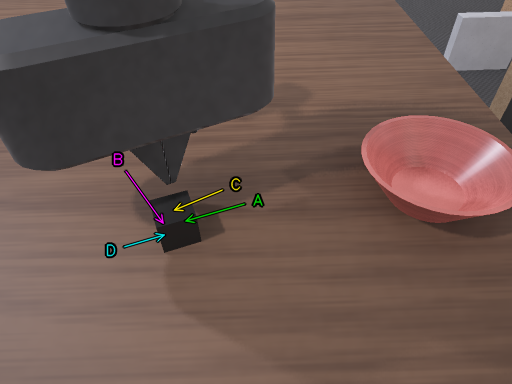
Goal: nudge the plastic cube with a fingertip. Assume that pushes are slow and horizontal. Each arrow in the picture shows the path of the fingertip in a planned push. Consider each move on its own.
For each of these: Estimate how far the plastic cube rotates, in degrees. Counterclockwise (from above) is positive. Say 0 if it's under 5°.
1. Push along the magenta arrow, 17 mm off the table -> 25
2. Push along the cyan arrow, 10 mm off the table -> 22
